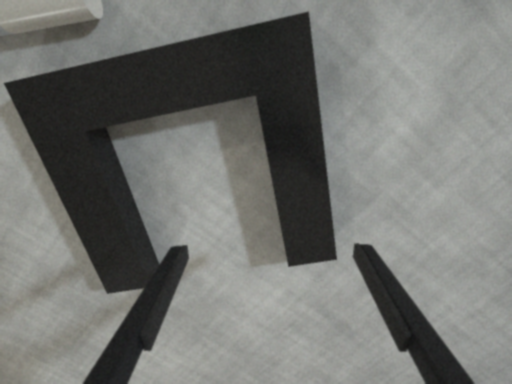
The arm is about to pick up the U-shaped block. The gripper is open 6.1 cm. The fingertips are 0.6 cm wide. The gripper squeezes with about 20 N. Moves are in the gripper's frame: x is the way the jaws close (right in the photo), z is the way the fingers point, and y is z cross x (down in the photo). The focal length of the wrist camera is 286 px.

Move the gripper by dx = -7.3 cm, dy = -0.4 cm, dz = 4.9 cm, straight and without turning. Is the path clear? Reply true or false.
false

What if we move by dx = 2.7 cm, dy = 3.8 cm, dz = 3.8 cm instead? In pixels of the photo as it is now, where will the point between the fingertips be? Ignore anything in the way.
[318, 269]

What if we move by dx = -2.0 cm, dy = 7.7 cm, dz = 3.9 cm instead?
[237, 322]
